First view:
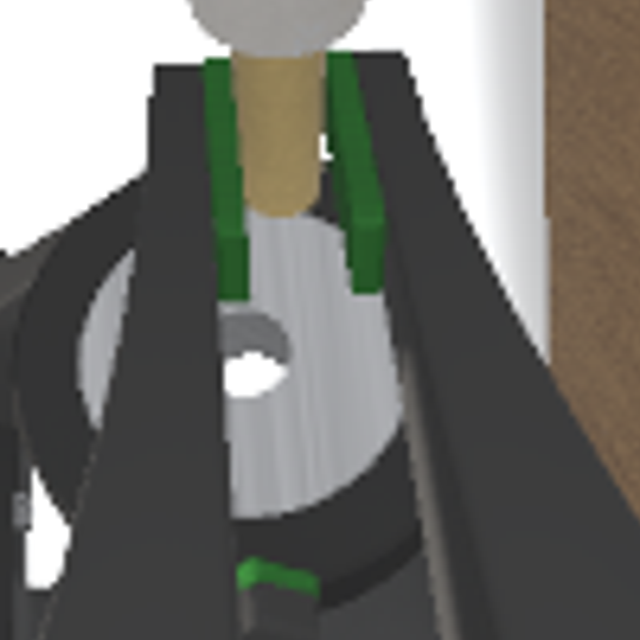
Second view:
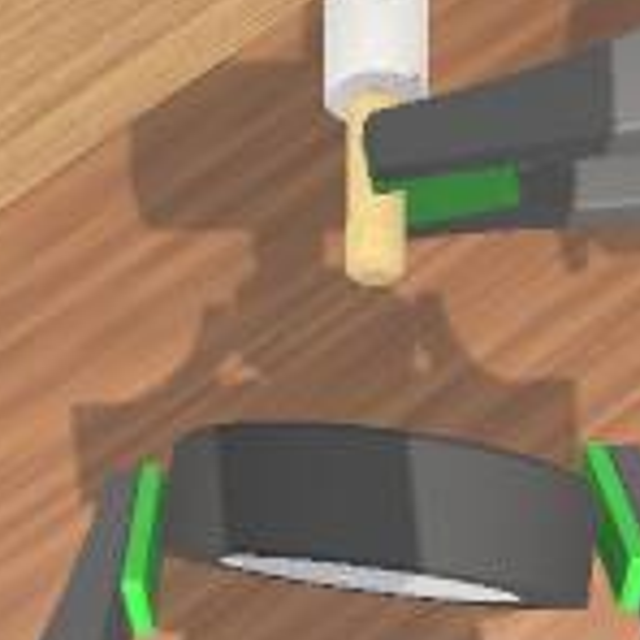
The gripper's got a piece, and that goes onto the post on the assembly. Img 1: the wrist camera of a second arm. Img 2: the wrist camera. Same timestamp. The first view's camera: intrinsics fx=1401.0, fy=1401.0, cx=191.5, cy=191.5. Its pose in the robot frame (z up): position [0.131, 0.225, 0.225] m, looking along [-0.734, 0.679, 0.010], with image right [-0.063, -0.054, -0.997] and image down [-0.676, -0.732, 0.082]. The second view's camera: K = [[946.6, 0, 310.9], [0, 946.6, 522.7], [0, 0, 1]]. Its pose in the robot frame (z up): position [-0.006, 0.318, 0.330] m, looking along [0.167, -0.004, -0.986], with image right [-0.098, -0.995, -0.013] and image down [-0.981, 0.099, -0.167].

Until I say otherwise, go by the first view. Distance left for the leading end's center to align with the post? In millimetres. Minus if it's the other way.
-4
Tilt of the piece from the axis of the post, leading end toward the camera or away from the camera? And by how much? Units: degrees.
toward, 7°
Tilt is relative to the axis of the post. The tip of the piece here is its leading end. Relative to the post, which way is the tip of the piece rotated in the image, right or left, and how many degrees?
Left, 2 degrees
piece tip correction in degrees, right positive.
2
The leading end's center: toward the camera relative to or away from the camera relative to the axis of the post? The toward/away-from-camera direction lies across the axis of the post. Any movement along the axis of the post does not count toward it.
toward
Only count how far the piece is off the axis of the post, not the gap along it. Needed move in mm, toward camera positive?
-1 mm
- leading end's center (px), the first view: (245, 351)
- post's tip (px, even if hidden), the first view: (279, 192)
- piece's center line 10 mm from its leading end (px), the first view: (250, 387)
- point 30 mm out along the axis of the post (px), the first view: (280, 363)
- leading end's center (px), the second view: (383, 475)
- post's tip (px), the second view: (375, 278)
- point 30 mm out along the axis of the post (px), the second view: (374, 517)
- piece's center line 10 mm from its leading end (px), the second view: (371, 560)
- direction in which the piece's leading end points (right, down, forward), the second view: [0.14, -0.98, 0.12]
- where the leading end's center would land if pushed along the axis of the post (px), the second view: (383, 265)
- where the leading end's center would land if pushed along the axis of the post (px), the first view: (238, 202)
